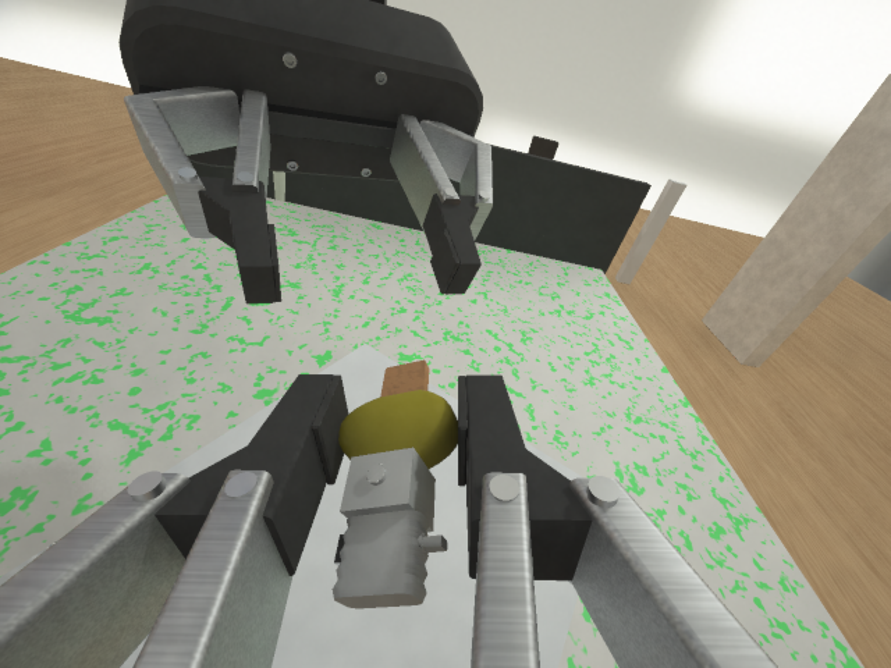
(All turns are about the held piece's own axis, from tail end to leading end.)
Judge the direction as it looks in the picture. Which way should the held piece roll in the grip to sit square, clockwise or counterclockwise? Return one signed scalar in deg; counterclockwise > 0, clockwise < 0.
-17
